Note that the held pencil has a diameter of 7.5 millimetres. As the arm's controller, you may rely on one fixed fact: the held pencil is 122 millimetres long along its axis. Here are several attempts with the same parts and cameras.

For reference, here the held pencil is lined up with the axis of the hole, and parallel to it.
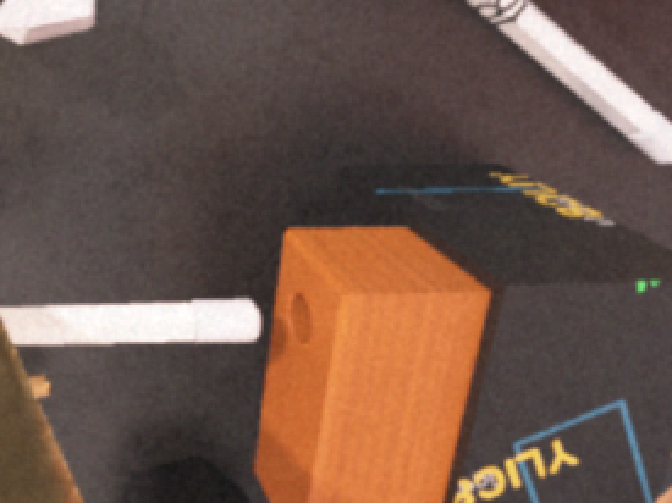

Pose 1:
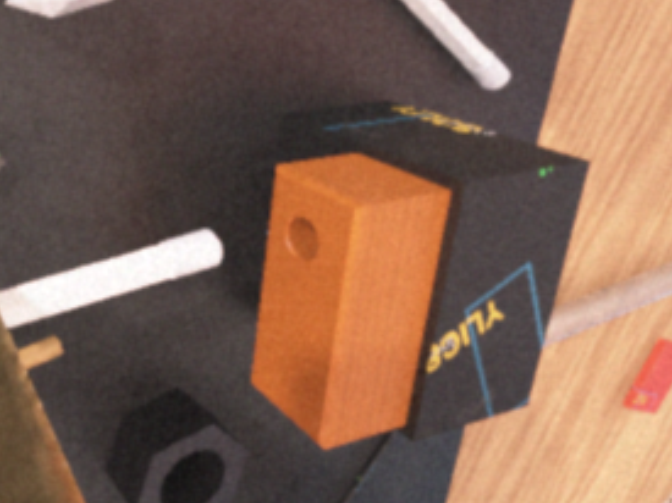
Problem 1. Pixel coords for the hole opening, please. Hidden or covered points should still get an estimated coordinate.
(301, 238)
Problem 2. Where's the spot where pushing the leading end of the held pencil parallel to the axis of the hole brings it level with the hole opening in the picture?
(298, 230)

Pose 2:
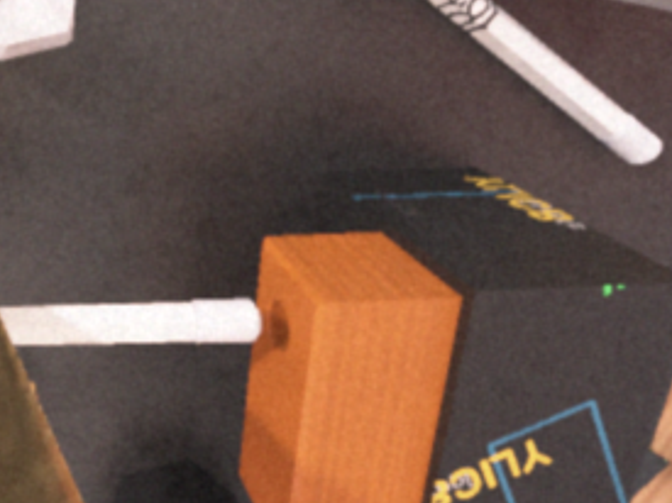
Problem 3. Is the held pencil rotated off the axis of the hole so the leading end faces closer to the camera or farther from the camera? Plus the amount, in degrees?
0°
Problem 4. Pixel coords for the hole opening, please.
(277, 325)
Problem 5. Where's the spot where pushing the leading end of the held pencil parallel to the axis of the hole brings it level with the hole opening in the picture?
(283, 318)

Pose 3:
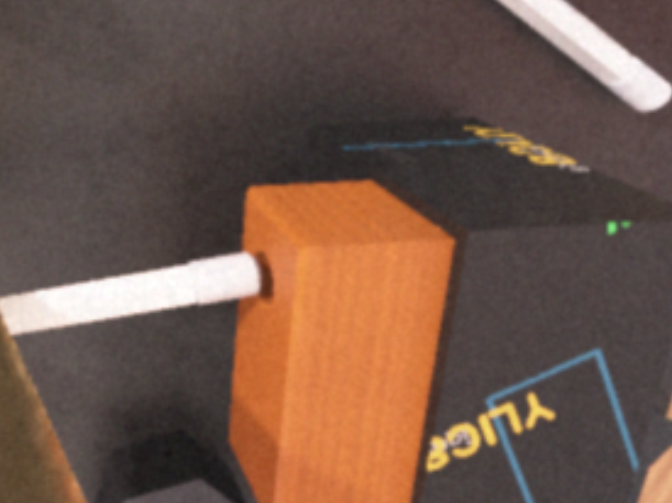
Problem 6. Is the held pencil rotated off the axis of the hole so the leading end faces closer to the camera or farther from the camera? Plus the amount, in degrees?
Closer, 4°
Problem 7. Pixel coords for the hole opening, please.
(262, 278)
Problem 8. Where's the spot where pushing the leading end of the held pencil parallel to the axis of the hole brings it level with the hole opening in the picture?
(258, 272)

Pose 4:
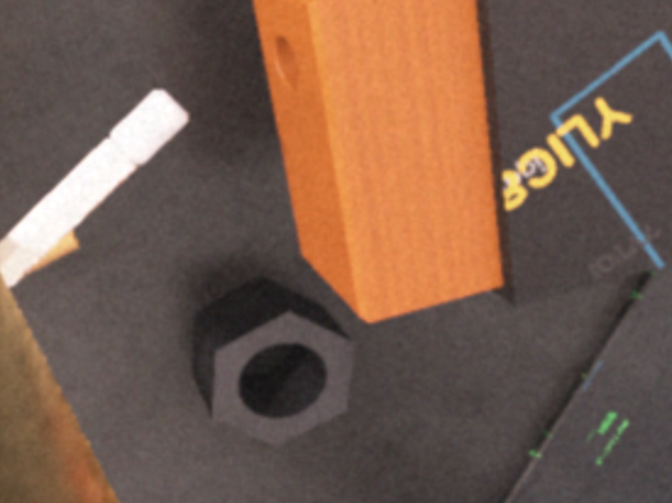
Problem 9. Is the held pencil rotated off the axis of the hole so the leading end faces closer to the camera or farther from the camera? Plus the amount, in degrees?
Closer, 10°
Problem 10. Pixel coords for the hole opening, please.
(285, 62)
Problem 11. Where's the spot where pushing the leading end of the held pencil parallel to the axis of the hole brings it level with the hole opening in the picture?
(295, 65)

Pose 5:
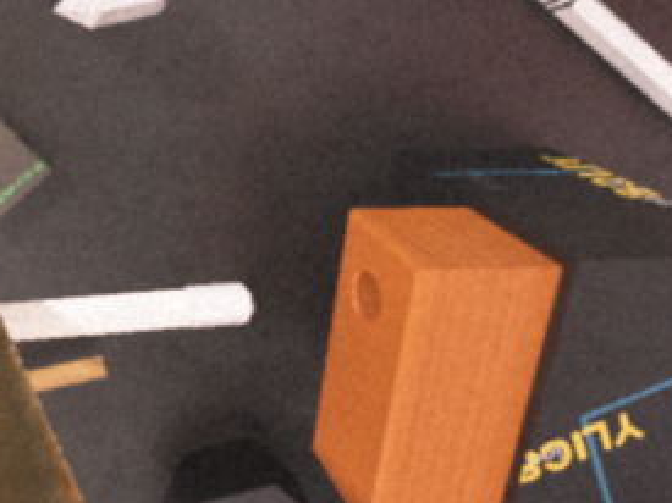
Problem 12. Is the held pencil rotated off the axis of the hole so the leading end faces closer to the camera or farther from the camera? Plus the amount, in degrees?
Farther, 5°
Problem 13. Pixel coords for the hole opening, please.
(366, 296)
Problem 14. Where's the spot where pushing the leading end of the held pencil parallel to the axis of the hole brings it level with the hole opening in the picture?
(358, 299)

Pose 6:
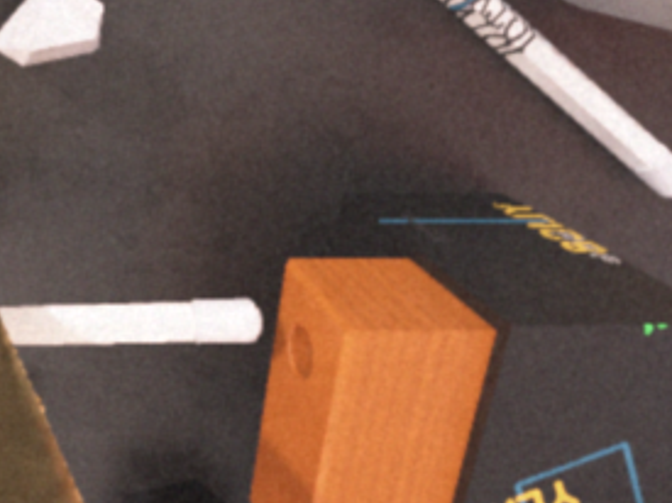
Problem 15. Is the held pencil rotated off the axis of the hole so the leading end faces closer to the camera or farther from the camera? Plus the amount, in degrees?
Closer, 1°
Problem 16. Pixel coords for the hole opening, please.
(300, 351)
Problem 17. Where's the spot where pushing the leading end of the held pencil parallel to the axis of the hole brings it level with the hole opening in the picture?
(295, 319)
